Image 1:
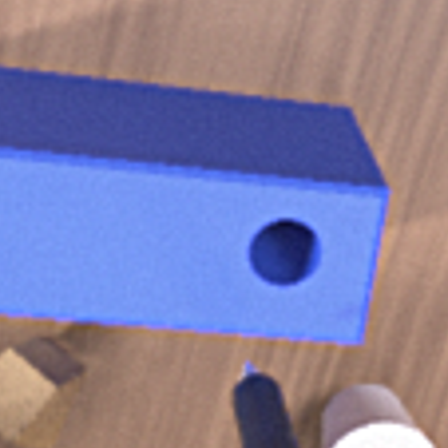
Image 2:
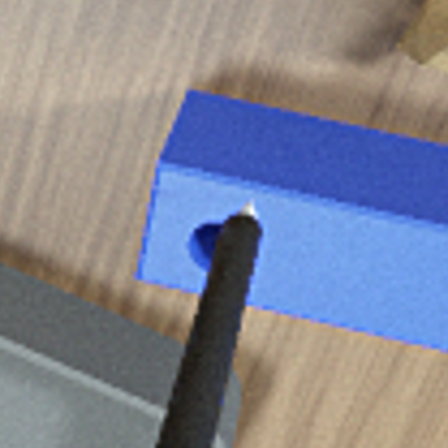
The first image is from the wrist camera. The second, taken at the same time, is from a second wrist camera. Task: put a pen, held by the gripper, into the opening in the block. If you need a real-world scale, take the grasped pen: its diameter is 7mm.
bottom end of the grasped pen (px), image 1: [248, 365]
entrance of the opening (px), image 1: [285, 252]
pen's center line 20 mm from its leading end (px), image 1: [264, 427]
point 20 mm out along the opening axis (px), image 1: [301, 311]
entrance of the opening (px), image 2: [217, 247]
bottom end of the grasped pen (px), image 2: [249, 201]
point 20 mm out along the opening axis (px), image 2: [202, 300]
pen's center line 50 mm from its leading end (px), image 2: [205, 367]
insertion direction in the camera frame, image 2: [0.16, -0.37, 0.91]
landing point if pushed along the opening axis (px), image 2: [254, 182]
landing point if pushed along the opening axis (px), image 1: [243, 340]
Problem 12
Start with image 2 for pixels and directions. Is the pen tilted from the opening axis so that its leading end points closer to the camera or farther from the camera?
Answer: closer
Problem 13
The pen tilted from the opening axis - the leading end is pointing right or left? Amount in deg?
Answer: right, 1°
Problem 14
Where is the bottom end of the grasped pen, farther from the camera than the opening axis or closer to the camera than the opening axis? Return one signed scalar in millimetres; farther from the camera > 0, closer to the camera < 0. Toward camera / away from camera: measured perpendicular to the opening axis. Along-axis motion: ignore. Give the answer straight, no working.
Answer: -14.6
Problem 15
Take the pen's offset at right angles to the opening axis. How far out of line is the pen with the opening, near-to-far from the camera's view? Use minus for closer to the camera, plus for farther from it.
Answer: -14.6 mm
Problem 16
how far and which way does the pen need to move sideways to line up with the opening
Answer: 3.6 mm left
